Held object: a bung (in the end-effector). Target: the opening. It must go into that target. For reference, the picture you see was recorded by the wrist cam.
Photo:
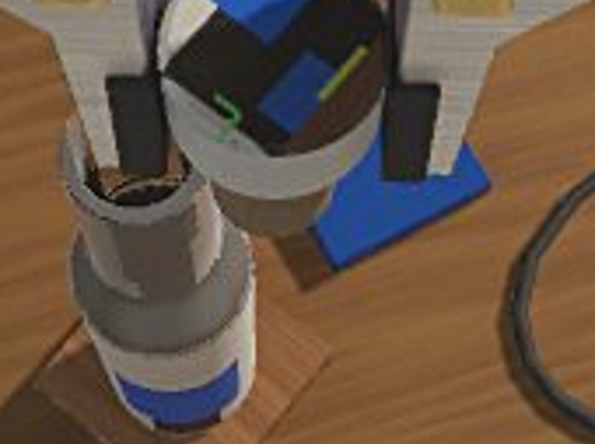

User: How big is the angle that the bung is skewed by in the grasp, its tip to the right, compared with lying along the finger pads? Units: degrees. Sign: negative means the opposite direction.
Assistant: -1
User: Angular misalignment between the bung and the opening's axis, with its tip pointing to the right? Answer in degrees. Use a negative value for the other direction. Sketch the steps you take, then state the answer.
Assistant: Tip at (272, 179)
30 mm back along its center line: (274, 74)
If it were straight, that would be at (274, 74)
The difference has a component of 0.0 px to the right
At about 10.04 px/mm, that's 0.0 / 10.04 = 0.0 mm
Its upper end leans asin(0.0 / 30) = 0° that way
Answer: 0
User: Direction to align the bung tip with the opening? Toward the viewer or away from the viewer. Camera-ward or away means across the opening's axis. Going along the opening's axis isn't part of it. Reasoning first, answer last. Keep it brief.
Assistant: Tip at (272, 179), opening at (135, 152)
Gap along the axis ≈ 23.0 mm
Pushed straight in, it lands at (271, 239)
Its miss has a component of 101.8 px toward the viewer
Scale that way ≈ 6.93 px/mm
Offset = 101.8 / 6.93 = 14.7 mm
Answer: Away
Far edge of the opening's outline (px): (129, 97)
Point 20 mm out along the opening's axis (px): (121, 92)
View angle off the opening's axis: 22°
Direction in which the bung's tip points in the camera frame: [-0.04, 0.30, 0.95]
